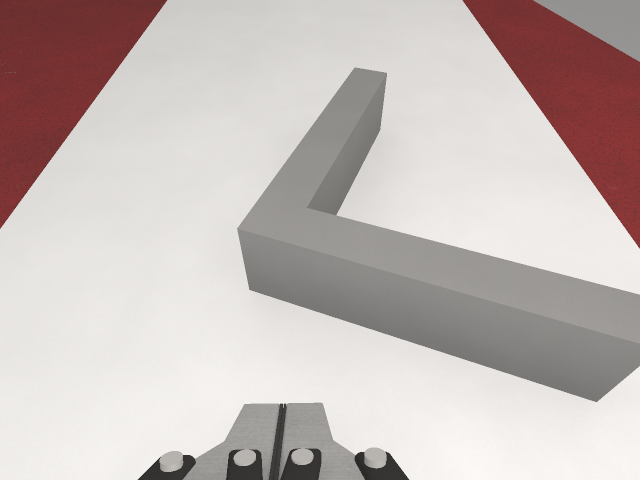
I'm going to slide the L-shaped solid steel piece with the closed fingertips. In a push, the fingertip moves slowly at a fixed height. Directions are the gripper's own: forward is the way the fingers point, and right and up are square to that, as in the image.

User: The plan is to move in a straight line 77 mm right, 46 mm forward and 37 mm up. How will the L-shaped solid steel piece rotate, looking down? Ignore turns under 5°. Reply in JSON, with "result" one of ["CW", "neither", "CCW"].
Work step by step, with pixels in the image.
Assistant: The push goes from [284, 439] to [497, 267].
In the image, it goes mostly right.
The center of mass is at [372, 216]. Projected to the push's height, it's at [370, 228].
The push's line passes below the center of mass.
Pushing right, below the center of mass, turns it counterclockwise.
Answer: {"result": "CCW"}

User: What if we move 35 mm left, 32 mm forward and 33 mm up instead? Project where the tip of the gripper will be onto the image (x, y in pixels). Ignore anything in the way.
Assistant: [185, 293]
